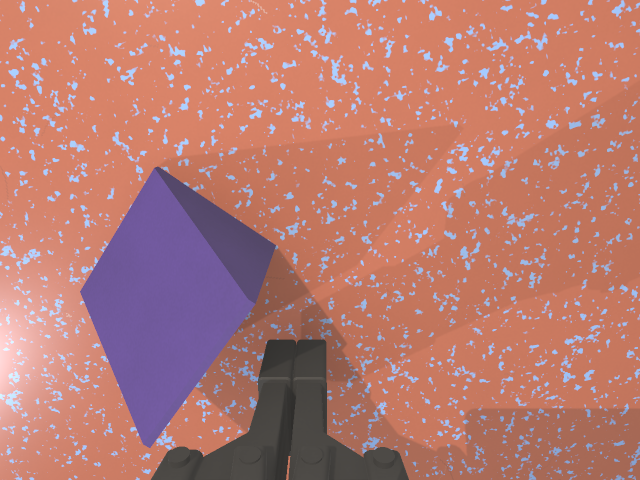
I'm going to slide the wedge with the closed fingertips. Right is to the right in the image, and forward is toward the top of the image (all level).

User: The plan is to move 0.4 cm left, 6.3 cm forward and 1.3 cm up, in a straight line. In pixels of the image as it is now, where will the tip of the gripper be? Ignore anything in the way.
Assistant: [273, 191]

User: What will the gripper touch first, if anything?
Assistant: The wedge

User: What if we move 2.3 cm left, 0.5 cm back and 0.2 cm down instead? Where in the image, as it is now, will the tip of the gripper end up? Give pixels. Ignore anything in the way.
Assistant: [227, 383]
